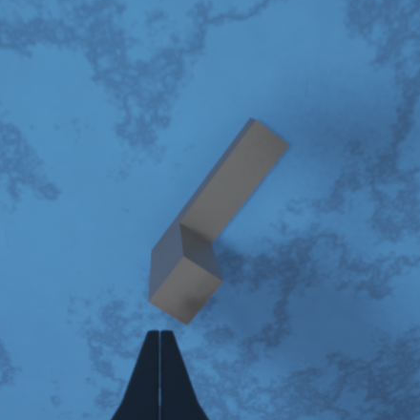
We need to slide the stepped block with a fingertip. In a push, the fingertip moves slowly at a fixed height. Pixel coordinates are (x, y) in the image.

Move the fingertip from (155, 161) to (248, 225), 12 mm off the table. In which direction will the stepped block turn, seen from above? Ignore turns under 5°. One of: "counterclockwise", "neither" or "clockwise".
clockwise
